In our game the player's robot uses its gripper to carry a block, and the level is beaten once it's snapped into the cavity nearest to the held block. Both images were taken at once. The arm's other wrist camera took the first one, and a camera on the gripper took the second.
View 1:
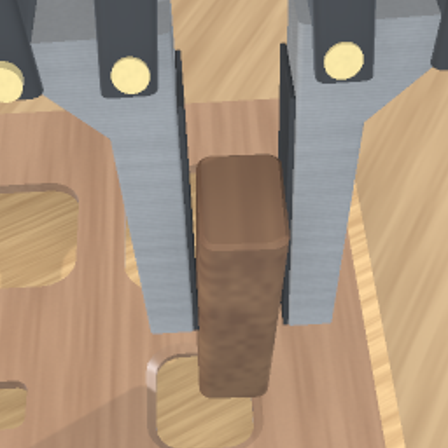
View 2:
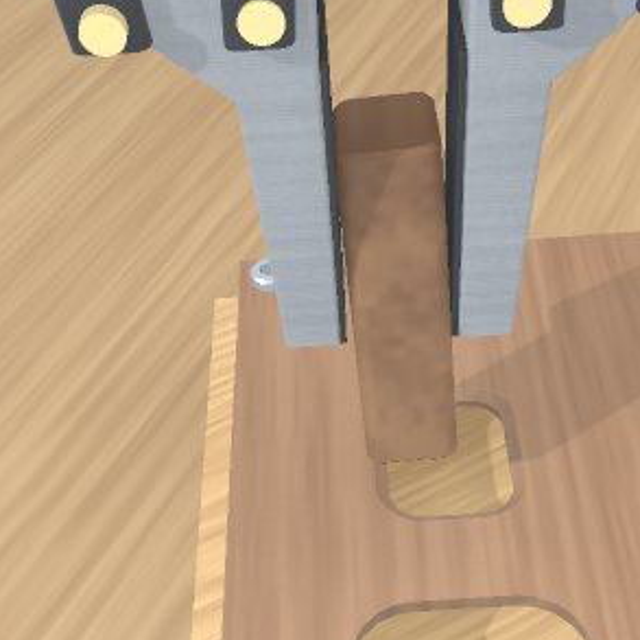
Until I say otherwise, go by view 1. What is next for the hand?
Swing the block's top 8 degrees away from the camera, pivoting on its leading end. Shift the block 5.4 mm left and 2.2 mm toward the camera. Then guide it straight in.
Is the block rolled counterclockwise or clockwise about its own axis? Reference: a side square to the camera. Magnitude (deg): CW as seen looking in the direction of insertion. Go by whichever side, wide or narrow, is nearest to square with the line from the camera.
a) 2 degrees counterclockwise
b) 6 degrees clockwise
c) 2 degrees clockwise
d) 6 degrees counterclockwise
d
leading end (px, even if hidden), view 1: [231, 358]
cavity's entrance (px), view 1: [203, 395]
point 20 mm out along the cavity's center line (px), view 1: [200, 326]
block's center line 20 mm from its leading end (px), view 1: [235, 298]
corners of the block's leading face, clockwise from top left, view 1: [199, 323], [259, 321], [265, 395], [203, 397]
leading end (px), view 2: [409, 425]
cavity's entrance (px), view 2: [447, 450]
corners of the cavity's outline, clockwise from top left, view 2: [382, 401], [499, 393], [518, 505], [390, 513]
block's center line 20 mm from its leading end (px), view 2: [399, 304]
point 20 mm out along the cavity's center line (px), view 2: [446, 350]
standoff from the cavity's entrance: 8.0 mm
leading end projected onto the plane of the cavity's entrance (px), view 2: [411, 463]
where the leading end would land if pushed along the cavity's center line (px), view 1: [232, 384]
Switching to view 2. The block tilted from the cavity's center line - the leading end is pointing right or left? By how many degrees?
2 degrees right
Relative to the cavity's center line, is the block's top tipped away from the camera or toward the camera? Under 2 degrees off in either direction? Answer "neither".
away
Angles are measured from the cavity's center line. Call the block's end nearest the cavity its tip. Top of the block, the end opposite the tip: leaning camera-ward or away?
Away
